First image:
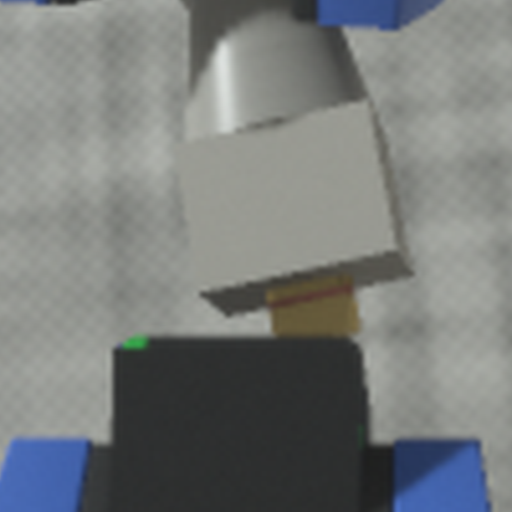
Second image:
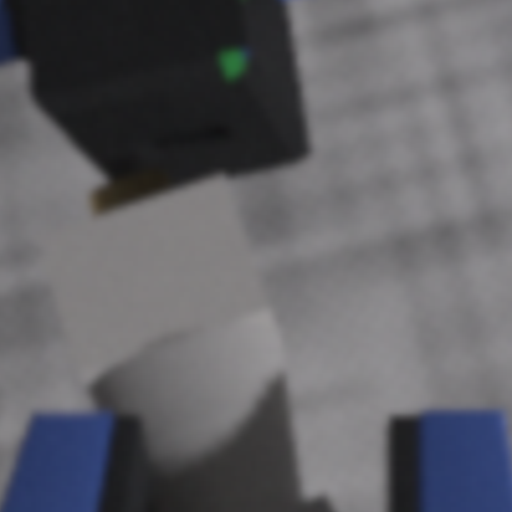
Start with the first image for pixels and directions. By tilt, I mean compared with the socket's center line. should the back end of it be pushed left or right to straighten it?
right
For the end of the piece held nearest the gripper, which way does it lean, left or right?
left
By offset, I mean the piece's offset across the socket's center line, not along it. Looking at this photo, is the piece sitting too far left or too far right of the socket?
It's sitting too far right.
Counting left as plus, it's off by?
-5.9 mm
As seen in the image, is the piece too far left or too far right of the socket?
Too far right
